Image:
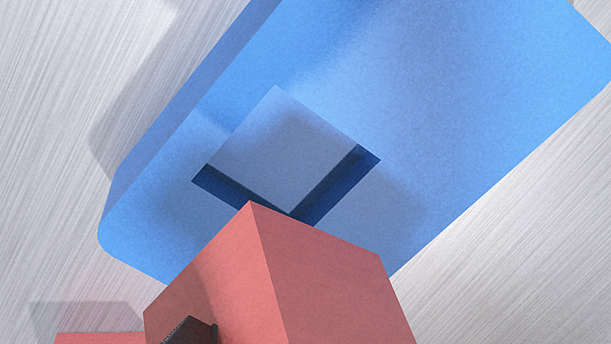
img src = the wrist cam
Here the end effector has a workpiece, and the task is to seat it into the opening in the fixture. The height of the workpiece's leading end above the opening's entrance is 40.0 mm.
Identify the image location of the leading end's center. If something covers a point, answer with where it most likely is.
[263, 281]
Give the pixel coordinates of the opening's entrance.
[285, 170]
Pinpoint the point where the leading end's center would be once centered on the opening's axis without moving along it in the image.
[297, 312]
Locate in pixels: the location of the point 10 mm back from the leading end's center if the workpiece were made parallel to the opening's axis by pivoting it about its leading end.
[264, 331]
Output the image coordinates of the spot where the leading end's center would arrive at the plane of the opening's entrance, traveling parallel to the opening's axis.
[259, 143]
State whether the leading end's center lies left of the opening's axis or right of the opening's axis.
left
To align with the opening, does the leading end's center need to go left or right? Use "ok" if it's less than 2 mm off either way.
right
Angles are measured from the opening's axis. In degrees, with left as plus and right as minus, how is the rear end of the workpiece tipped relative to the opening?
-10.4°
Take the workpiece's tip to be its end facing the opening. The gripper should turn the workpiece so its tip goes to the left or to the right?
So the tip goes to the right.
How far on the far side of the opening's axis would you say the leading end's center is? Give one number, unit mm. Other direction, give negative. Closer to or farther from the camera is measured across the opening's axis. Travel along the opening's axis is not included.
-7
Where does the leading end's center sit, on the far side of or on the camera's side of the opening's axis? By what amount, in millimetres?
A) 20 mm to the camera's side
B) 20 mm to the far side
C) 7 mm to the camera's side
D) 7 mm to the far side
C
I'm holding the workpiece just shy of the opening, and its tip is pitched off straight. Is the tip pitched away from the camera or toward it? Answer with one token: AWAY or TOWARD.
TOWARD
